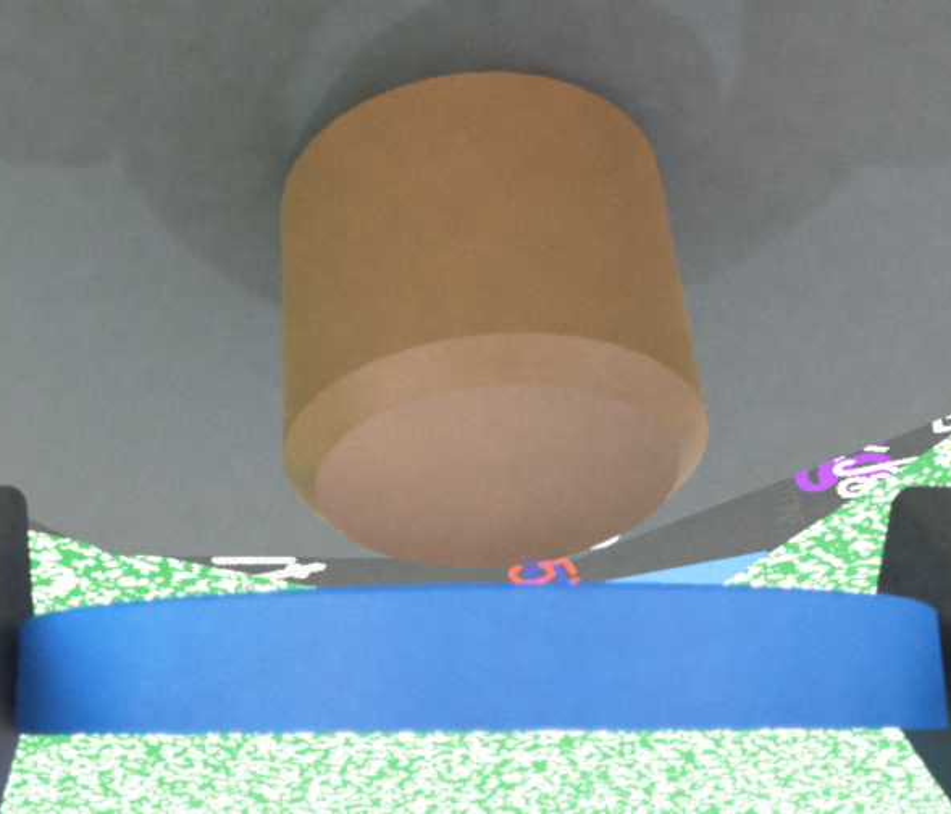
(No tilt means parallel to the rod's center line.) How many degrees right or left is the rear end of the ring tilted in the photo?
3° left.

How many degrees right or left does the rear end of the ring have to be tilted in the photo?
3° right.

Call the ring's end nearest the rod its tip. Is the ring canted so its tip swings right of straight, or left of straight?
Right

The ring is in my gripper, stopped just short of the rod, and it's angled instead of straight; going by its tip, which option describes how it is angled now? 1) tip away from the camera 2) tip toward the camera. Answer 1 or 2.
2

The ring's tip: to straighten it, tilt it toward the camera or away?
Away, by 21°.

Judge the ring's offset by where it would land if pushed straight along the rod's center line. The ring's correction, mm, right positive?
3 mm

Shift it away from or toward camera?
Away
